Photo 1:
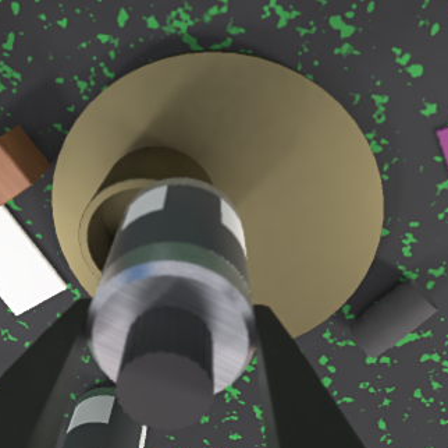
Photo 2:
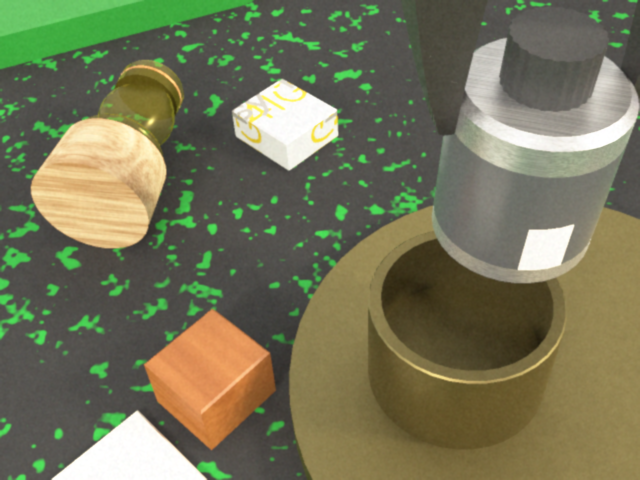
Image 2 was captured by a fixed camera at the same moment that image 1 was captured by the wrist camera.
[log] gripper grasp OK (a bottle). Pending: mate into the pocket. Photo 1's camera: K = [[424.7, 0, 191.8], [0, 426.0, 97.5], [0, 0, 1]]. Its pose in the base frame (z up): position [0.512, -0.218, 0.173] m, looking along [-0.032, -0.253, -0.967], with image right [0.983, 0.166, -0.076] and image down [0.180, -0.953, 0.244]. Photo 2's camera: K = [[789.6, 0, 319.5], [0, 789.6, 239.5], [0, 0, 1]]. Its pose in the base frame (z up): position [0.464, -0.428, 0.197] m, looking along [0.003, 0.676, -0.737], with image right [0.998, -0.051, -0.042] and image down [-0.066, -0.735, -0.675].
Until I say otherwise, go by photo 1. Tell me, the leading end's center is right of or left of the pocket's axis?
Right
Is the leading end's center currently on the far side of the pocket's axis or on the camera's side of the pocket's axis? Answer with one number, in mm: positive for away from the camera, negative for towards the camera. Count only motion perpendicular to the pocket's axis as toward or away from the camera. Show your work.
Photo 1: leading end at (182, 229), pocket at (145, 242)
Photo 2: leading end at (508, 227), pocket at (466, 298)
Let g be the gap along the axis, d the offset away from photo 1's camera, and s the offset to the right in photo 1
s ≈ 11.1 mm
In photo 1 it looks -7.1 mm out along the axis: 0.57 g + 0.82 d - 0.05 s = -7.1
In photo 2 it looks 19.2 mm out along the axis: 0.63 g - 0.76 d + 0.17 s = 19.2
Solving: g = 9.7 mm, d = -14.7 mm
So: -14.7
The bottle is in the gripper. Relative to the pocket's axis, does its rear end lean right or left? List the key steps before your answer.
Leading end at (182, 229)
50 mm back along its center line: (167, 362)
If it were straight, that would be at (158, 359)
The difference has a component of 9.7 px right
At about 4.76 px/mm, that's 9.7 / 4.76 = 2.0 mm
Its rear end leans asin(2.0 / 50) = 2° that way, so its leading end points left
So: Right
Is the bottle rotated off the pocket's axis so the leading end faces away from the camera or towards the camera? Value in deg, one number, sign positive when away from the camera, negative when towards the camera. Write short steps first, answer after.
Leading end at (182, 229)
50 mm back along its center line: (167, 362)
If it were straight, that would be at (158, 359)
The difference has a component of 1.2 px away from the camera
At about 3.86 px/mm, that's 1.2 / 3.86 = 0.3 mm
Its rear end leans asin(0.3 / 50) = 0° that way
So: 0
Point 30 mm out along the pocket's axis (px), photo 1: (125, 302)
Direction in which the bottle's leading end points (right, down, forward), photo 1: [0.04, -0.26, 0.97]
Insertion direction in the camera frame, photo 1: [0.08, -0.24, 0.97]
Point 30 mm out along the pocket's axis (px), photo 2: (479, 214)
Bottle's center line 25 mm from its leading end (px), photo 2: (527, 153)
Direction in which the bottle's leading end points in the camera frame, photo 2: [0.00, 0.67, 0.74]
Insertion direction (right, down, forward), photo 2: [0.04, 0.67, 0.74]
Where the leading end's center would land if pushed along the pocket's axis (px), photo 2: (503, 253)
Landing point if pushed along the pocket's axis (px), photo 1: (184, 214)
